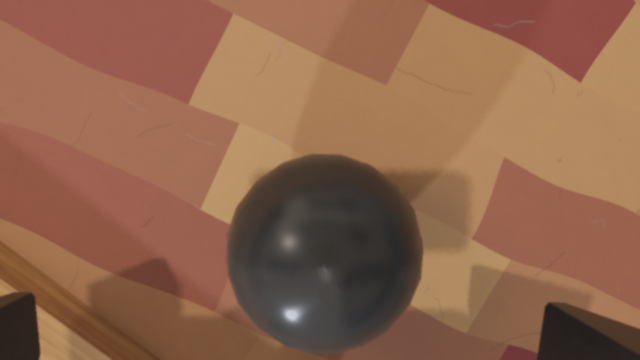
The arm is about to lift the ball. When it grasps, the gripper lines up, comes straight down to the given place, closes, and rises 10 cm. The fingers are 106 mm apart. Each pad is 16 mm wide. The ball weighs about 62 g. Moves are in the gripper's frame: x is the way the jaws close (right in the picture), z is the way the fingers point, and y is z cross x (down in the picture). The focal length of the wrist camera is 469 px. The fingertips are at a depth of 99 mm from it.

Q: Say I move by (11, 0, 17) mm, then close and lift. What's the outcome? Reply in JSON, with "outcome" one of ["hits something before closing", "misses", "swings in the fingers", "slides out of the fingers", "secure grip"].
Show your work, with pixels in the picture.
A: Open fingertips: (122, 292) and (549, 300)
Their height above the table: 56 mm
Way in: clear.
The fingers overlap it by 3 mm from their tips.
They meet a corner or a slope.
That's too steep for friction to hold.
Answer: {"outcome": "slides out of the fingers"}
